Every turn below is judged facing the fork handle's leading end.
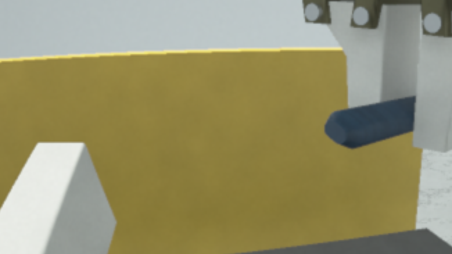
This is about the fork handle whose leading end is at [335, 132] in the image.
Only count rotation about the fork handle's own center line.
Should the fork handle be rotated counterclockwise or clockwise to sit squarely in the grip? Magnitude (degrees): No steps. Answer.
26° counterclockwise
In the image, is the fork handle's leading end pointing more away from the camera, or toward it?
toward
